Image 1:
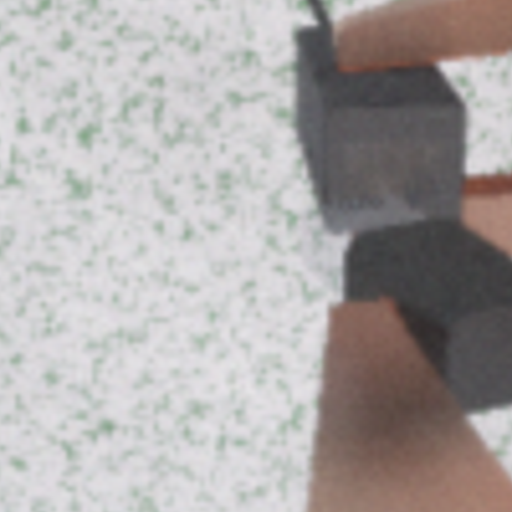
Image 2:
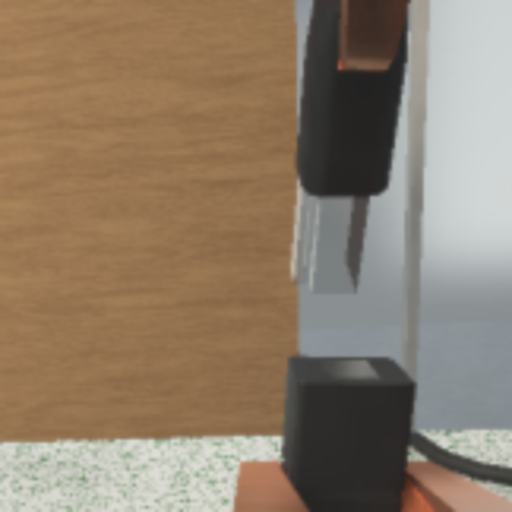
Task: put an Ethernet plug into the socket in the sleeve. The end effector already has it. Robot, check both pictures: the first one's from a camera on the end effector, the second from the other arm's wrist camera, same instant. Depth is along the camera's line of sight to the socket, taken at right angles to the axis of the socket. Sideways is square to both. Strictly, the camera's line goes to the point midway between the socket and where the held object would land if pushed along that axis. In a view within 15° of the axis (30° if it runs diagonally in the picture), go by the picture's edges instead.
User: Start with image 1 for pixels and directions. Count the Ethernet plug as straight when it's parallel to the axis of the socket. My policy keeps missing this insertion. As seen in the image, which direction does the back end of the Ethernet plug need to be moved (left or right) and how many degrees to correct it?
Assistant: Left, 16.1 degrees

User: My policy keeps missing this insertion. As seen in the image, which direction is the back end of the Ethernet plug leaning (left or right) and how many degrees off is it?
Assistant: Right, 16.1 degrees

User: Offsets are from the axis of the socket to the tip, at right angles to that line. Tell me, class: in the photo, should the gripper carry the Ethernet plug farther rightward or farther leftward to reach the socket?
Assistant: It should carry it farther rightward.

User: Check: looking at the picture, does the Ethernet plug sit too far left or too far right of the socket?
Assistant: Too far left

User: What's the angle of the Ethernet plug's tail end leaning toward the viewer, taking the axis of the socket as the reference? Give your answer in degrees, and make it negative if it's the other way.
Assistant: -7.7
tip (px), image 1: (344, 227)
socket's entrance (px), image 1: (395, 169)
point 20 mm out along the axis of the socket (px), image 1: (421, 224)
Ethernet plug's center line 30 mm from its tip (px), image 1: (470, 326)
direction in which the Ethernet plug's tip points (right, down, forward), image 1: [-0.27, -0.40, 0.88]
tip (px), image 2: (328, 277)
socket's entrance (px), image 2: (348, 368)
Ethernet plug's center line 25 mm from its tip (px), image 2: (348, 106)
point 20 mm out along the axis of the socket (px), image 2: (361, 229)
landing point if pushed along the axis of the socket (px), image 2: (322, 357)
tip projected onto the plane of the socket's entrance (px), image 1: (333, 194)

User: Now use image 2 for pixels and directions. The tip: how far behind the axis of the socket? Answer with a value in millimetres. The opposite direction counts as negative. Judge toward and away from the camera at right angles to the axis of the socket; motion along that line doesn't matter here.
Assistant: 6.9

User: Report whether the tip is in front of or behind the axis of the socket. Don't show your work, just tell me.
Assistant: behind

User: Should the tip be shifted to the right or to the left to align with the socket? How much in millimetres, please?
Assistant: right, 4.1 mm

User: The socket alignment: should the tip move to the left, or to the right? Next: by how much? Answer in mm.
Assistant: right, 4.1 mm
